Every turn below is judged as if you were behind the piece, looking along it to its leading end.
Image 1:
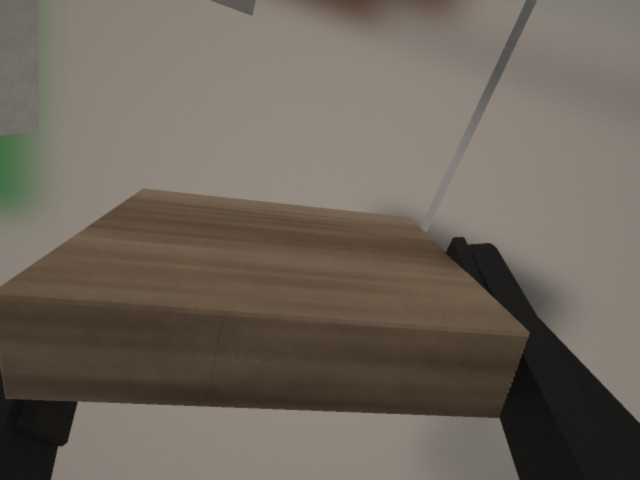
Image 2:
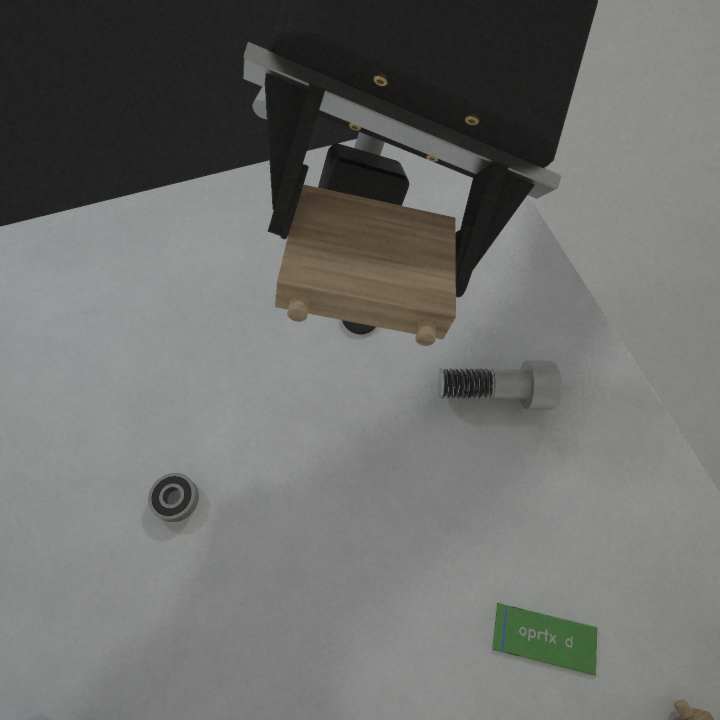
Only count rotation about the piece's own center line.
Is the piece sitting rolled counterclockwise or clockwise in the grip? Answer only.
clockwise
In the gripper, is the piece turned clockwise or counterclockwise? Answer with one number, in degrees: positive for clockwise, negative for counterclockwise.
10
